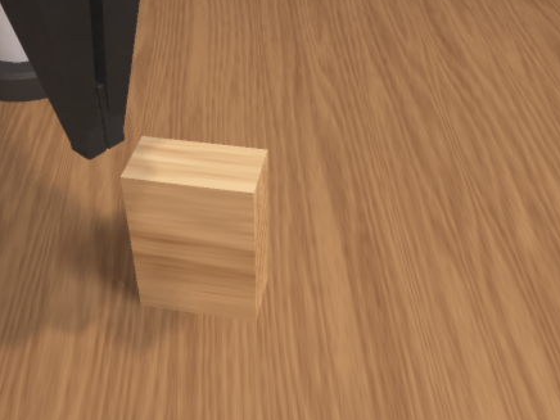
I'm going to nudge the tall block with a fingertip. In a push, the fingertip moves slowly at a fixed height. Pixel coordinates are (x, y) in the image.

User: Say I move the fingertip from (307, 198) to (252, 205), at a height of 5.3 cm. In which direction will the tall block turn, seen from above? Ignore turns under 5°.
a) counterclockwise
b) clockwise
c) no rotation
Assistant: c
